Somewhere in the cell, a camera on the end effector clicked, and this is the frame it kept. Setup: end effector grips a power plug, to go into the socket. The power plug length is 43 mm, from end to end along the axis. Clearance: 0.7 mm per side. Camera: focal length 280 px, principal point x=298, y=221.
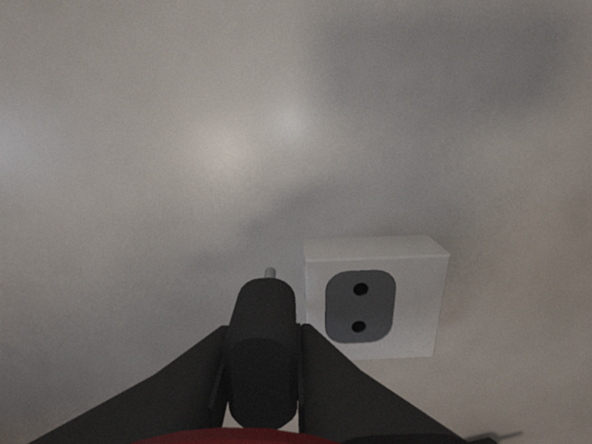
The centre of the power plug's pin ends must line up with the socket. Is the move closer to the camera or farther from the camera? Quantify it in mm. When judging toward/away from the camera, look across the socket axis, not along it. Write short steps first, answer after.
Tip at x=271, y=292, socket at x=359, y=308
Gap along the axis ≈ 4.3 mm
Pushed straight in, it lands at x=272, y=286
Its miss has a component of 34.6 px closer to the camera
Scale that way ≈ 2.03 px/mm
Offset = 34.6 / 2.03 = 17.0 mm
Answer: 17.0 mm farther
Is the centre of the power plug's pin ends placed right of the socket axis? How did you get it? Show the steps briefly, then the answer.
Tip at x=271, y=292, socket at x=359, y=308
Gap along the axis ≈ 4.3 mm
Pushed straight in, it lands at x=272, y=286
Its miss has a component of 83.3 px left
Scale that way ≈ 2.38 px/mm
Offset = 83.3 / 2.38 = 35.0 mm
Answer: No
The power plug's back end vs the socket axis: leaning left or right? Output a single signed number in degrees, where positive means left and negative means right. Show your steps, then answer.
Tip at x=271, y=292
30 mm back along its center line: x=265, y=350
If it were straight, that would be at x=265, y=350
The difference has a component of 0.0 px right
At about 3.37 px/mm, that's 0.0 / 3.37 = 0.0 mm
Its back end leans asin(0.0 / 30) = 0° that way
Answer: 0
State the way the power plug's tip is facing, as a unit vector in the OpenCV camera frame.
[-0.03, -0.33, 0.94]
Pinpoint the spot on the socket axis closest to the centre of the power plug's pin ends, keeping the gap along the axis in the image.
x=362, y=315
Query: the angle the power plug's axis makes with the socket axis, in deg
0
